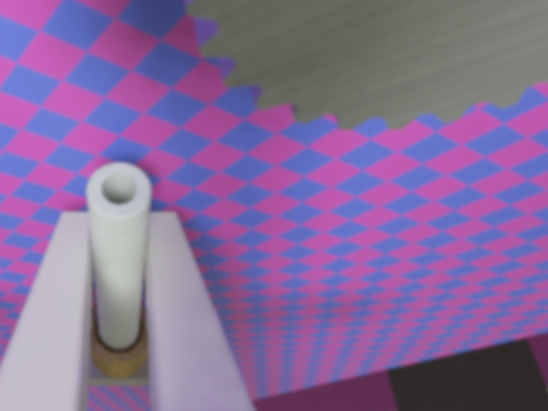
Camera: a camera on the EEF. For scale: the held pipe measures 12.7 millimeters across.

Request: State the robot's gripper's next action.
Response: It's lined up and straight, so guide it straight in.
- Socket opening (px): (118, 327)
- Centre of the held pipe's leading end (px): (118, 327)
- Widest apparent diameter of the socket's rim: 45 px
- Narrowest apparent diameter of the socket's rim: 43 px
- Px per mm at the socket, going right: 3.1
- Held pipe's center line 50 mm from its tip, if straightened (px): (118, 269)
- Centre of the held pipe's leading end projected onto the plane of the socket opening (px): (118, 327)
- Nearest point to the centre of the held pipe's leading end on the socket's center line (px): (118, 327)
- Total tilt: 0 deg
